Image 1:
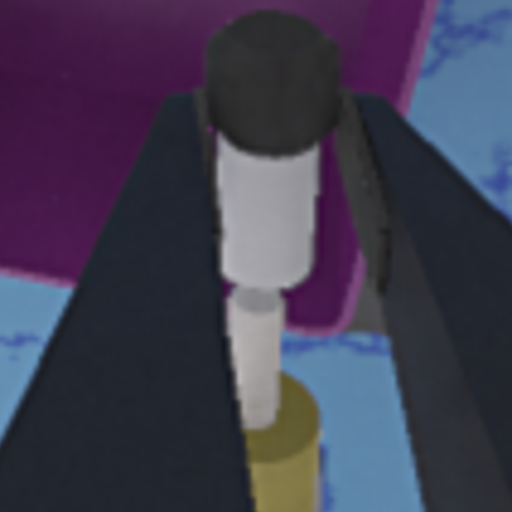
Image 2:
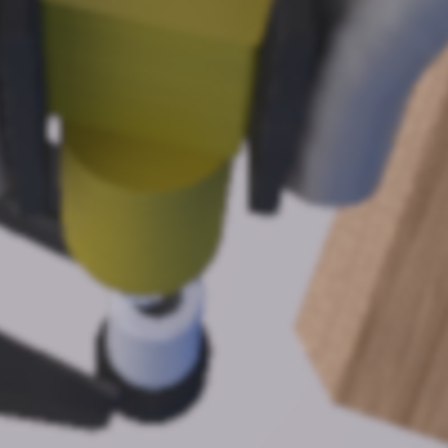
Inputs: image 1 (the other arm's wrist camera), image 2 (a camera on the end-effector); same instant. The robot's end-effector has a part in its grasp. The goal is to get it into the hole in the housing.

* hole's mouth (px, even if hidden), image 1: (262, 262)
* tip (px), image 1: (256, 297)
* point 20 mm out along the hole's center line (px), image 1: (252, 435)
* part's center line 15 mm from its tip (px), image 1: (249, 428)
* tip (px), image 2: (141, 279)
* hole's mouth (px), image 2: (156, 293)
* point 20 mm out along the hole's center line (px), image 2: (163, 203)
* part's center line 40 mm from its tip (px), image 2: (152, 65)
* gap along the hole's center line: 3 mm
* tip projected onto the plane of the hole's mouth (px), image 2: (140, 291)
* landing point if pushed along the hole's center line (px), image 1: (258, 271)
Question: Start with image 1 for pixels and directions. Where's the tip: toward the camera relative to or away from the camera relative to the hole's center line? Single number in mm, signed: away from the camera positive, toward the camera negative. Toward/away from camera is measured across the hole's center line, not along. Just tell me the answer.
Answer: -1
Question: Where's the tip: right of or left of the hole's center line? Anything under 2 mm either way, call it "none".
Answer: none
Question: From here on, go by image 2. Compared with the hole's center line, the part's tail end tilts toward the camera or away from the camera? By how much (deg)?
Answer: 0°
